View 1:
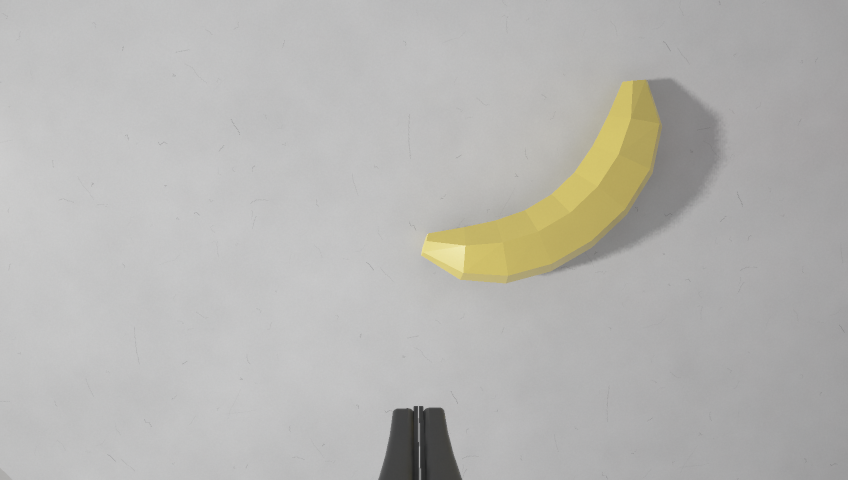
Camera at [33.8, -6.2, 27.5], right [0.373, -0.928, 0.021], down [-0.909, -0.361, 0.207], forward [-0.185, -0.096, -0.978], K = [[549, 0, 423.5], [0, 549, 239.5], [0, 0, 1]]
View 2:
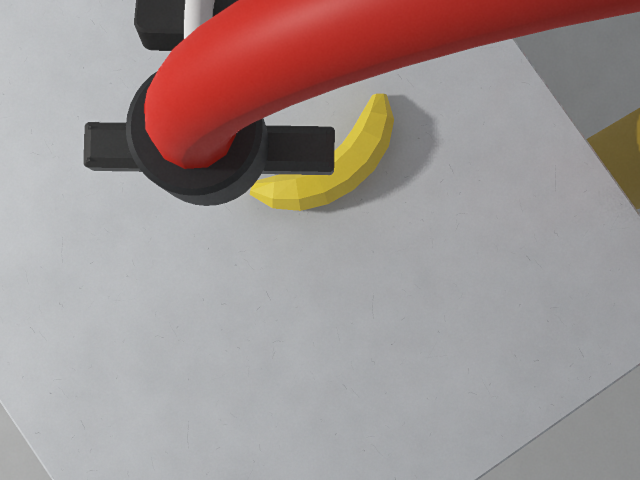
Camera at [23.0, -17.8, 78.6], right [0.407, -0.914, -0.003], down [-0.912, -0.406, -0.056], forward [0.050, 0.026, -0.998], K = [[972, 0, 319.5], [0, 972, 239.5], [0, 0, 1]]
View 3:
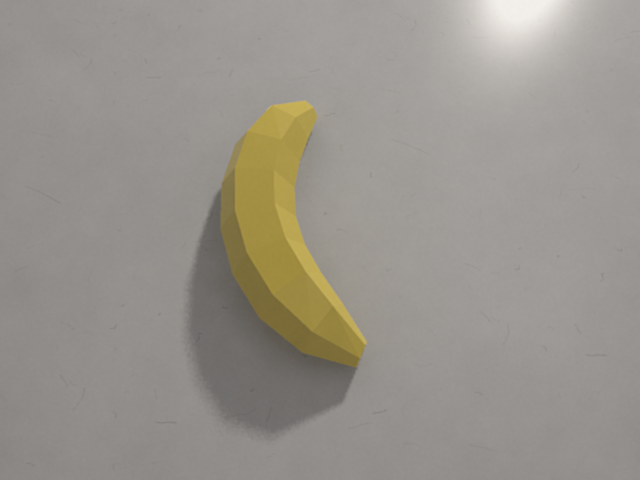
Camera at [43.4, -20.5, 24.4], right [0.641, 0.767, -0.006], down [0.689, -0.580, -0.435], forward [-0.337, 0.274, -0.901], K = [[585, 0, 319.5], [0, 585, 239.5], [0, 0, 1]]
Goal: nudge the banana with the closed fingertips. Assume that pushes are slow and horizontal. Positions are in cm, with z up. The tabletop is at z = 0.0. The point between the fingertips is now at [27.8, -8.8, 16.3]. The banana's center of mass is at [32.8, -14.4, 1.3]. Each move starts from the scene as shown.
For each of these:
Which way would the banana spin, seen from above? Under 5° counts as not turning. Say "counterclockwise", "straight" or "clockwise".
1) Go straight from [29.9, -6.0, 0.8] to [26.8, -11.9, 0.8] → counterclockwise
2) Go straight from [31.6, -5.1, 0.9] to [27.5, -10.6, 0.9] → counterclockwise
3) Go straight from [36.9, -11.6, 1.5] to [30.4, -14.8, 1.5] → counterclockwise
